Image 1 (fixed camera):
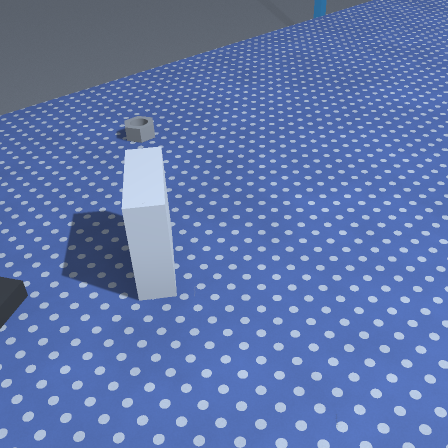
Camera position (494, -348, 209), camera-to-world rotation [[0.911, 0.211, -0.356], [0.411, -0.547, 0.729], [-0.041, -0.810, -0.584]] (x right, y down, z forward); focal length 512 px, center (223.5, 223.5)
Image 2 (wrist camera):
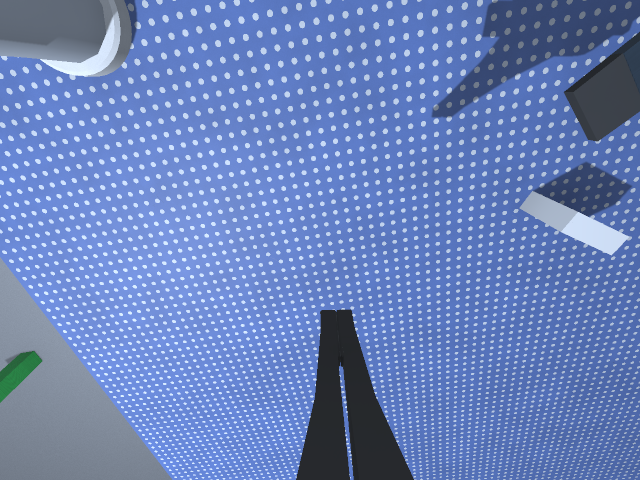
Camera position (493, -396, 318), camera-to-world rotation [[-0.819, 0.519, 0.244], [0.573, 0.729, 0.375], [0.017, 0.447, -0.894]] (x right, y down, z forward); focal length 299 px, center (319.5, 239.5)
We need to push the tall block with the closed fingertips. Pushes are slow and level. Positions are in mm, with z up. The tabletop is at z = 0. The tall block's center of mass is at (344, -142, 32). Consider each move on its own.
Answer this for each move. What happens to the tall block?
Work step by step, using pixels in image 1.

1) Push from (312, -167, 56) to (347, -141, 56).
Center of mass: (150, 221)
Path: (71, 199) to (149, 187)
The push is 56 mm up, and the edge of the base is 13 mm past the center of mass.
Tipping takes table friction over about 0.2, and most tables have more.
Answer: It starts to tip over.

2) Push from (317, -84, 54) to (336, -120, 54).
Center of mass: (150, 221)
Path: (156, 139) to (152, 169)
Looking along the push, its line passes 2 mm left of the center of mass.
That leaves almost no lever to turn it.
Answer: It slides along with almost no turn.

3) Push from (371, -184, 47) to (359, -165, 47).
Center of mass: (150, 221)
Path: (148, 254) to (147, 228)
The line of the push goes through the center of mass.
That leaves almost no lever to turn it.
Answer: It slides along with almost no turn.

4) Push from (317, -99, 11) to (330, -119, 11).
Center of mass: (150, 221)
Path: (152, 204) to (153, 224)
The line of the push goes through the center of mass.
That leaves almost no lever to turn it.
Answer: It slides along with almost no turn.

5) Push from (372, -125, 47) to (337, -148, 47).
Center of mass: (150, 221)
Path: (202, 194) to (129, 203)
The push is 47 mm up, and the edge of the base is 11 mm past the center of mass.
Tipping takes table friction over about 0.2, and most tables have more.
Answer: It starts to tip over.

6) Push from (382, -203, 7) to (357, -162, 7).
Center of mass: (150, 221)
Path: (158, 341) to (156, 279)
The line of the push goes through the center of mass.
That leaves almost no lever to turn it.
Answer: It slides along with almost no turn.

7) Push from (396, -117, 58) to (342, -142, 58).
Center of mass: (150, 221)
Path: (244, 179) to (140, 184)
The push is 58 mm up, and the edge of the base is 13 mm past the center of mass.
Tipping takes table friction over about 0.2, and most tables have more.
Answer: It starts to tip over.

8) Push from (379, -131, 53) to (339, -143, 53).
Center of mass: (150, 221)
Path: (207, 193) to (137, 191)
The push is 53 mm up, and the edge of the base is 13 mm past the center of mass.
Tipping takes table friction over about 0.2, and most tables have more.
Answer: It starts to tip over.
